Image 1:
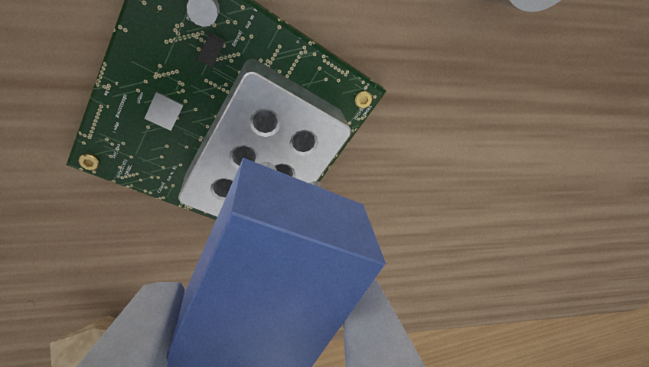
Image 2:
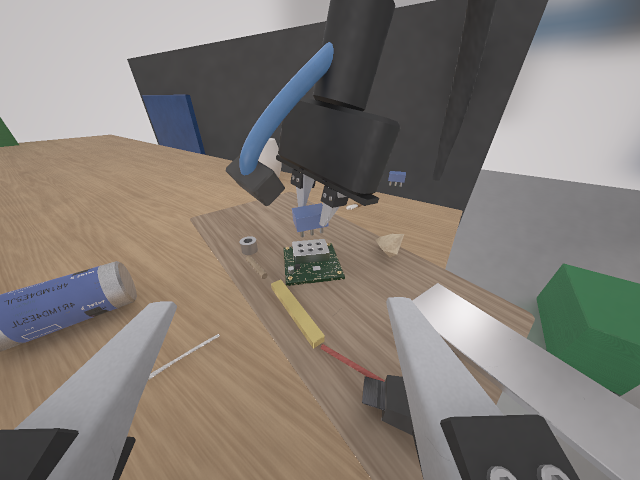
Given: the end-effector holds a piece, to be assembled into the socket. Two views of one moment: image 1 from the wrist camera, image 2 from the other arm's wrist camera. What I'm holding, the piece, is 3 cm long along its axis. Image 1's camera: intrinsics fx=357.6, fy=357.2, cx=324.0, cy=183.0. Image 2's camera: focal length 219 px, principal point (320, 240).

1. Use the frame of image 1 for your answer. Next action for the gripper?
Swing the piece's tail end 3° to the right and 5° further from the camera, pivoting on its leading end. Roll it 6° clockwise, as seen from its tail end. Move the piece 1.1 mm to the left and 2.5 mm nearer to the camera. Then slide it straight in.
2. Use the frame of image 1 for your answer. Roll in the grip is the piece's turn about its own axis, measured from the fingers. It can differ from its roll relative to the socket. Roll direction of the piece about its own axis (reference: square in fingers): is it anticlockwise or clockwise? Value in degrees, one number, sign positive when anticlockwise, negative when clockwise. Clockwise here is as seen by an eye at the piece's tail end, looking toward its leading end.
-27
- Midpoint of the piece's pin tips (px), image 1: (269, 221)
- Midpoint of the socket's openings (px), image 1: (263, 166)
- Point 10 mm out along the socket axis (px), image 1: (263, 186)
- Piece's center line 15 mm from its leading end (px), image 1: (267, 264)
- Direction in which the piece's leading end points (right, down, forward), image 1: [-0.11, -0.48, 0.87]
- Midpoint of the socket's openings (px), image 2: (310, 246)
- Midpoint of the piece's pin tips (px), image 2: (310, 231)
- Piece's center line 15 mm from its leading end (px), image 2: (310, 221)
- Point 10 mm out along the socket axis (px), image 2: (310, 240)
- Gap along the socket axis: 21.4 mm
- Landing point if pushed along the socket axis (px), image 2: (311, 245)
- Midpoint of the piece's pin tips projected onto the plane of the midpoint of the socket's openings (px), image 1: (267, 174)
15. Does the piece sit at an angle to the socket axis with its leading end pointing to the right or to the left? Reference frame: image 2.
Right
